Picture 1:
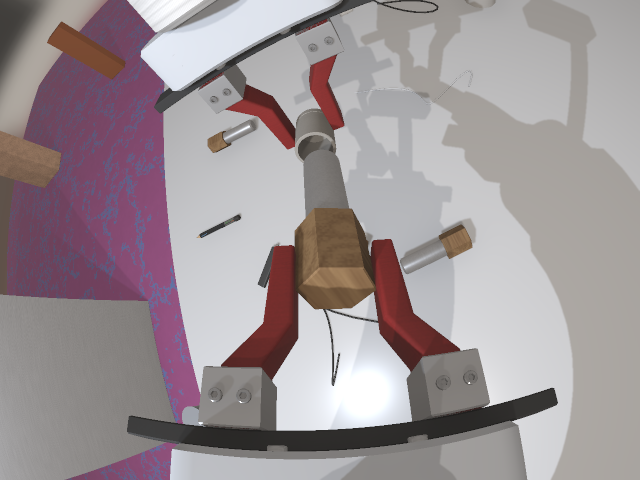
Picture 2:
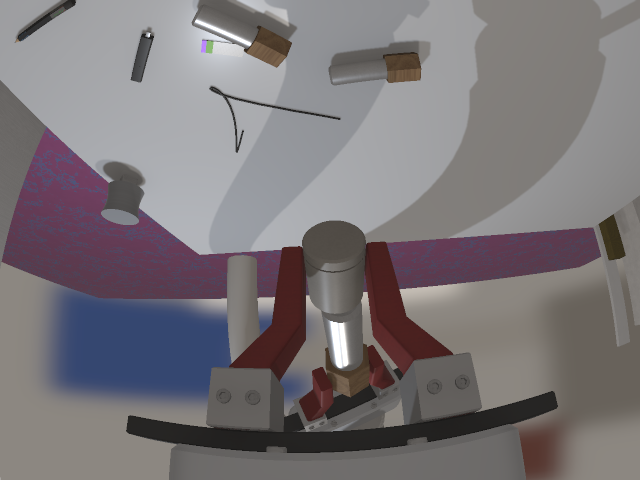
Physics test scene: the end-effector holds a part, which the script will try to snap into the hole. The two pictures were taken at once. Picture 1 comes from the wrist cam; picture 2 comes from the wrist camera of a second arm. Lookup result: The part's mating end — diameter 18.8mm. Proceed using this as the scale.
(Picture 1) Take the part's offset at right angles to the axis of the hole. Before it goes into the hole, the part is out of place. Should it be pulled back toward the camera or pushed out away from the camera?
Pulled back
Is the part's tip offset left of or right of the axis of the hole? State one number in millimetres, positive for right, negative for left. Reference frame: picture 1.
2.7
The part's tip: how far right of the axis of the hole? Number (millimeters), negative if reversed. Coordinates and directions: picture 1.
2.7
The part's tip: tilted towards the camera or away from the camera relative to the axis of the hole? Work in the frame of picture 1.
Away
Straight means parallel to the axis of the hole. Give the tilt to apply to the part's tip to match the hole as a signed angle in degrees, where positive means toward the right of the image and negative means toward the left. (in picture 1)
+1.9°
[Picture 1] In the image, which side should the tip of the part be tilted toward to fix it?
Right
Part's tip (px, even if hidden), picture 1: (321, 163)
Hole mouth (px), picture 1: (315, 150)
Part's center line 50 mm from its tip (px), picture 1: (329, 231)
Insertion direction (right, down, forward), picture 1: [-0.03, -0.76, 0.64]
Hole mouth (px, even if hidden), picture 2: (336, 292)
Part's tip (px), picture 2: (340, 303)
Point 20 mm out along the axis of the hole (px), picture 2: (337, 318)
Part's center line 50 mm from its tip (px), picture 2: (346, 357)
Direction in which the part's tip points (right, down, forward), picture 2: [-0.12, -0.77, -0.63]
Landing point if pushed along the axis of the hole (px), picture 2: (340, 288)
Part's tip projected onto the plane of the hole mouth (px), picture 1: (320, 151)
